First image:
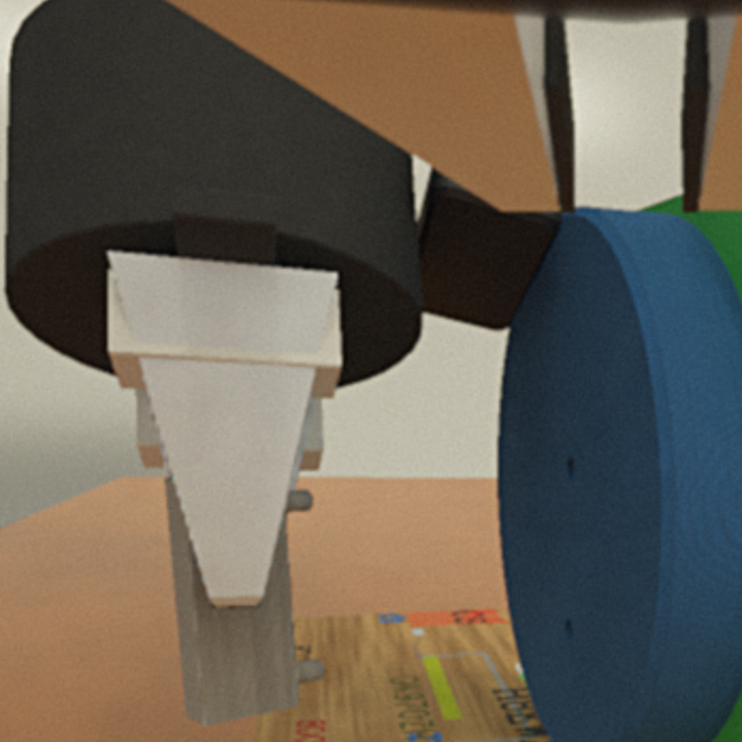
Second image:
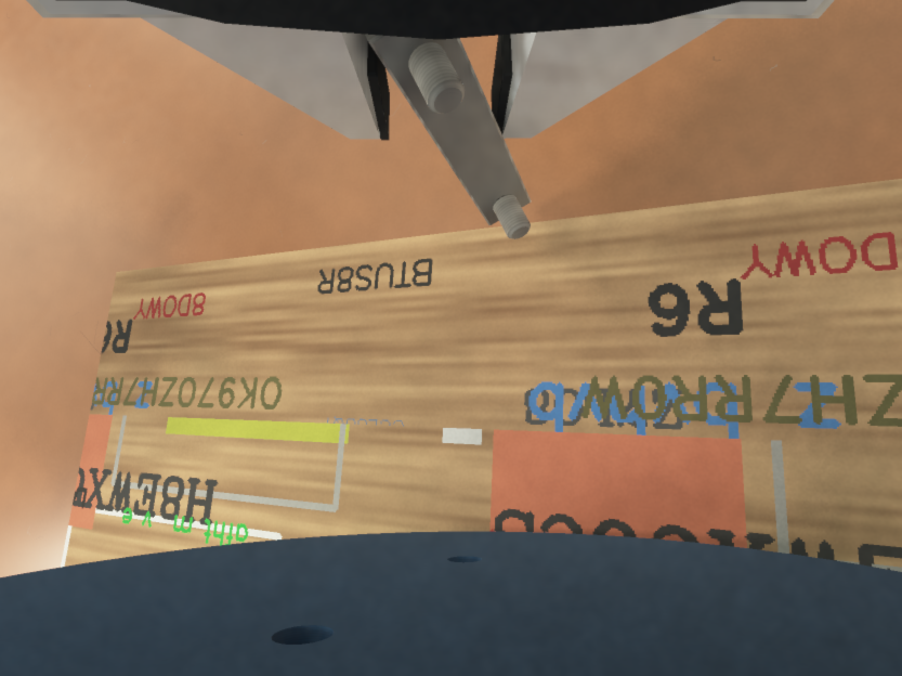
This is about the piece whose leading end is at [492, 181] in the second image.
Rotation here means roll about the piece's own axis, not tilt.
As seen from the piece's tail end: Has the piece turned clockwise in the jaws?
yes
